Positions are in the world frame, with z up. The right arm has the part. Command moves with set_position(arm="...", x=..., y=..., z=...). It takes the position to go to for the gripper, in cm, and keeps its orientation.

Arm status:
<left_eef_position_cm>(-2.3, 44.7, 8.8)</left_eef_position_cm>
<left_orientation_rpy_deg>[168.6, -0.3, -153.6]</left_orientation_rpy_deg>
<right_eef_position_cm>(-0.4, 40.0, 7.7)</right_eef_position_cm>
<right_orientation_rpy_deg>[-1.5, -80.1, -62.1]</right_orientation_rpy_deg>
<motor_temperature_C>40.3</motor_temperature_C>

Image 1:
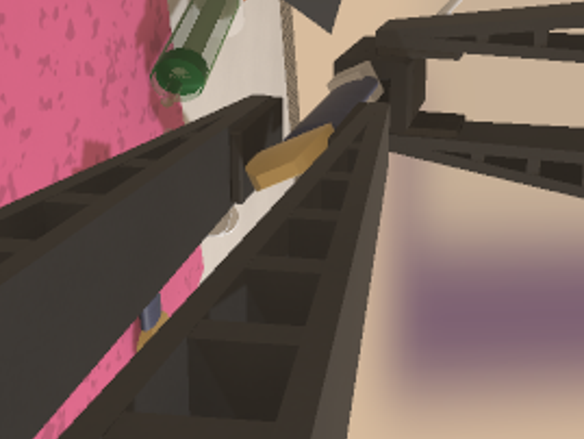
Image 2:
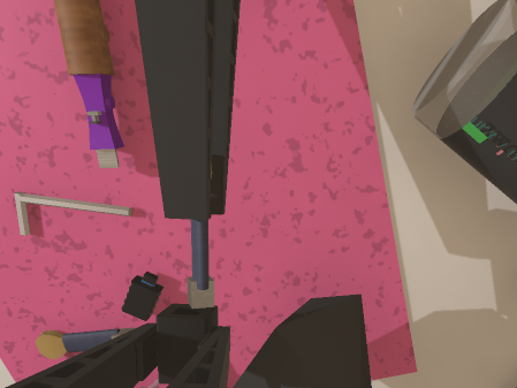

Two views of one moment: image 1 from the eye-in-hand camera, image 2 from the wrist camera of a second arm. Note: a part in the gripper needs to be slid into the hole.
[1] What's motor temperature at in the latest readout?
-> 40.3 C
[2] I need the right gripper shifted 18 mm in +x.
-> set_position(arm="right", x=1.4, y=40.0, z=7.7)
